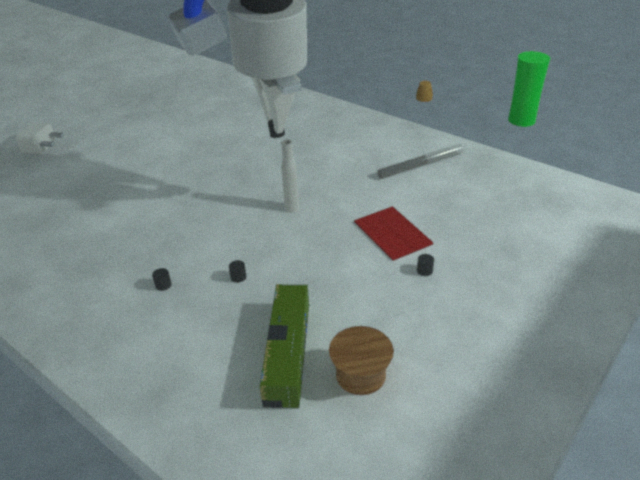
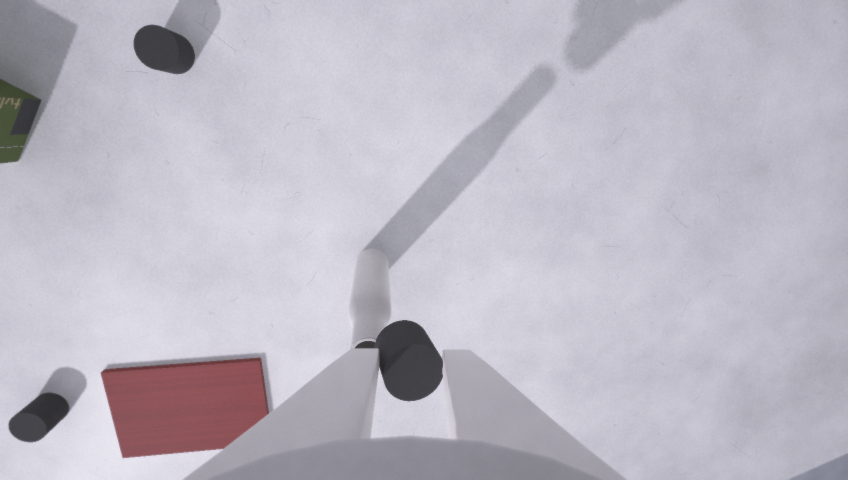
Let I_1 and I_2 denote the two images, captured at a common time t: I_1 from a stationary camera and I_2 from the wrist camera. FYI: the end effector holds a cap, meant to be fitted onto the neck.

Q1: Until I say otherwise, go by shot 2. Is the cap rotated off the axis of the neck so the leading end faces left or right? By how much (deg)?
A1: left, 9°
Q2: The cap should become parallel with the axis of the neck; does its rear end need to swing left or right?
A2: left
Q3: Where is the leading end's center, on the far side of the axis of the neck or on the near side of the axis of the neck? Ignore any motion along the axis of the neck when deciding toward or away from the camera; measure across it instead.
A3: near side
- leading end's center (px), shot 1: (277, 135)
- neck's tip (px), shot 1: (286, 142)
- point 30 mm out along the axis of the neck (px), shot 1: (284, 113)
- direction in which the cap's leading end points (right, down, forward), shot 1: [0.14, 0.84, 0.53]
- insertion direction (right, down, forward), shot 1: [0.04, 0.77, 0.63]
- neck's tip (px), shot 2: (368, 354)
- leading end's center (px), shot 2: (401, 345)
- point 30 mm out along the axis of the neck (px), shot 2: (364, 429)
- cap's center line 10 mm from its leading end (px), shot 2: (410, 363)
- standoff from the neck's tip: 4 mm
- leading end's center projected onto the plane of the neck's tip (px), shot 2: (400, 337)
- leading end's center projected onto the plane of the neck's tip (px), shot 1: (278, 139)
